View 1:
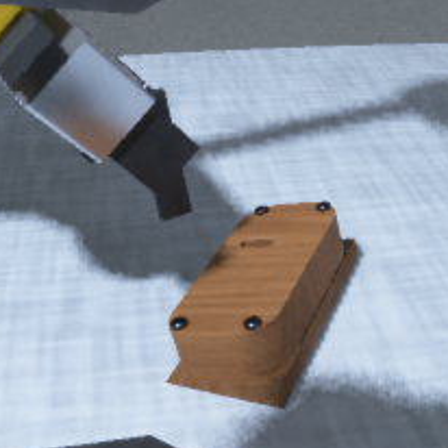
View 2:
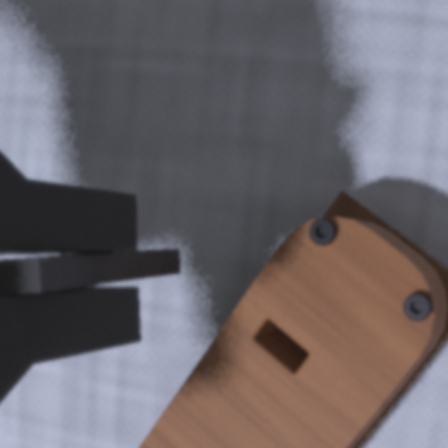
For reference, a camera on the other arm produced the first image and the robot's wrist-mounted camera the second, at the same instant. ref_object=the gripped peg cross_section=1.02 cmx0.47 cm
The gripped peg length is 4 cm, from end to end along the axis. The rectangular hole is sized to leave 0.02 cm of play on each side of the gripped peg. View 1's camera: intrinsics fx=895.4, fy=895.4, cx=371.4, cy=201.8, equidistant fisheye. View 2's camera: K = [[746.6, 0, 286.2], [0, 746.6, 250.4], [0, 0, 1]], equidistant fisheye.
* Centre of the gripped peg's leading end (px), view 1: (175, 214)
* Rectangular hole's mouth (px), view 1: (256, 242)
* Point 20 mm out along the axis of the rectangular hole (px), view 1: (241, 183)
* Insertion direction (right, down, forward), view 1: [0.17, 0.90, 0.41]
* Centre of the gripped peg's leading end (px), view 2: (155, 262)
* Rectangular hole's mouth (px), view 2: (280, 346)
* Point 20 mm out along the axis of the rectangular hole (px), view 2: (234, 360)
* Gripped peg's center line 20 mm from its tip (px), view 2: (93, 268)
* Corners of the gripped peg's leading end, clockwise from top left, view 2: (131, 250), (179, 248), (181, 274), (132, 275)
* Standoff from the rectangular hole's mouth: 11.1 mm
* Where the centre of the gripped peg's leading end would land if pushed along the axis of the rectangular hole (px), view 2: (185, 261)
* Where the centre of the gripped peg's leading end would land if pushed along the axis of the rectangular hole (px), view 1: (184, 245)
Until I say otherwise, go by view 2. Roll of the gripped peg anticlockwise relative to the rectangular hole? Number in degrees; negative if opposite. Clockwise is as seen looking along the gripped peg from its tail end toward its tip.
+39
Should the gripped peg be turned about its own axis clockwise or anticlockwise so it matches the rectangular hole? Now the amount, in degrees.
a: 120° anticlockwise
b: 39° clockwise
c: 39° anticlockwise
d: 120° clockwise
b
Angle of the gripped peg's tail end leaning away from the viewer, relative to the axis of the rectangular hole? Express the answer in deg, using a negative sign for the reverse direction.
-1
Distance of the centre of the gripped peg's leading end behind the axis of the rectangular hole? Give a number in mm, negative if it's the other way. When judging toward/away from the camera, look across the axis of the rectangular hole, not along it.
+17.4
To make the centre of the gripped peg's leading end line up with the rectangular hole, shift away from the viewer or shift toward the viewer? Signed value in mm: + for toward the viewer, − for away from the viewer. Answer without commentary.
+17.4
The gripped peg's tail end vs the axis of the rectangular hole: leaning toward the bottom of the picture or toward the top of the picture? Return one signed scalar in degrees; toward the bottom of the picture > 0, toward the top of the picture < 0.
+2
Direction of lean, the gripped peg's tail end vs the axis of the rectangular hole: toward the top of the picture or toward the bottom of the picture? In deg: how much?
2° down
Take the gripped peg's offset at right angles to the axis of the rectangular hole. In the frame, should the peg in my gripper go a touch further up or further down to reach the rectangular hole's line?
down
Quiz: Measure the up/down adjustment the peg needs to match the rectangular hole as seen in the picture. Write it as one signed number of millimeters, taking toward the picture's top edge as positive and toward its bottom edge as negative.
-18.3 mm
